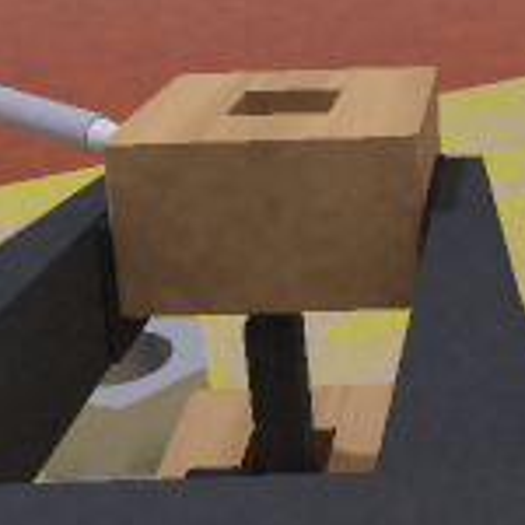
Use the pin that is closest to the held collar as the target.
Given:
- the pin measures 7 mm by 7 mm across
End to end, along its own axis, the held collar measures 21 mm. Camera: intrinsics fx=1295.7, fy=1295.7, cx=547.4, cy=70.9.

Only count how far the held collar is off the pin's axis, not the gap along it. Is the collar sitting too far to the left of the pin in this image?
No

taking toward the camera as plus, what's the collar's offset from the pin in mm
+10.1 mm

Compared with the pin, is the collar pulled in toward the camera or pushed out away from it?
Pulled in

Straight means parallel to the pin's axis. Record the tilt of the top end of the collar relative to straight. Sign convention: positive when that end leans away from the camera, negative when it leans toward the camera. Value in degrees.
6°

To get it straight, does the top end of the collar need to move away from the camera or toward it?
Toward

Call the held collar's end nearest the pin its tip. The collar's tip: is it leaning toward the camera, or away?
toward
